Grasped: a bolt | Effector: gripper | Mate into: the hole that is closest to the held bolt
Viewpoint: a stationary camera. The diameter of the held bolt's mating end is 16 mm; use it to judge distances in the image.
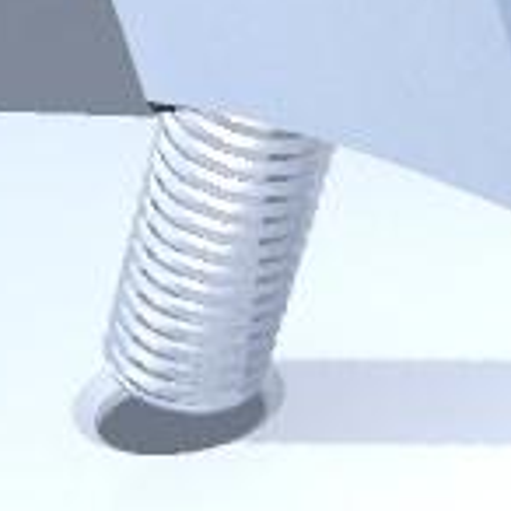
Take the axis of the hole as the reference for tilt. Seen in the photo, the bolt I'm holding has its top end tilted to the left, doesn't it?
No

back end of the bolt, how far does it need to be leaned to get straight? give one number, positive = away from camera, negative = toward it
+14°

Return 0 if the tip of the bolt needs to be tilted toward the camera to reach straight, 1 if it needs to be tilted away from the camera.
0

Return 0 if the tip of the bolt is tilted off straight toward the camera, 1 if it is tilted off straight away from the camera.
1

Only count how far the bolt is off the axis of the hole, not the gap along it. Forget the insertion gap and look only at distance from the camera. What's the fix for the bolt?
Move it away from the camera.

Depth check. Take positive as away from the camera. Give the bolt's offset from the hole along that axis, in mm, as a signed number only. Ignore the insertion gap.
-1.2

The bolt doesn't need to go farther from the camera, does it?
Yes, it does.

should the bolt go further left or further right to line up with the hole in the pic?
further left

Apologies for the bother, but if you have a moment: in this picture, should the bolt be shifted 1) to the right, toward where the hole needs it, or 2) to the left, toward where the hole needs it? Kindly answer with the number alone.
2
